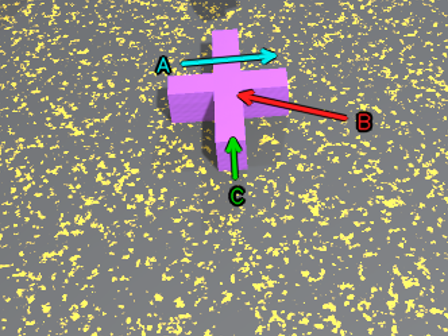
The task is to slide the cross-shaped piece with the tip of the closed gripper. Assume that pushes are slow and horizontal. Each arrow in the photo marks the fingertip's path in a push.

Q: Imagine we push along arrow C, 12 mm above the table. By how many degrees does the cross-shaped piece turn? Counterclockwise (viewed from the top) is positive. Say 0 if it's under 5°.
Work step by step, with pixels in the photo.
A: The push goes from (235, 177) to (232, 139).
In the photo, it goes mostly up.
The center of mass is at (228, 95).
The push's line passes through the center of mass.
Pushing up, through the center of mass, slides it with almost no turn.
Answer: 0
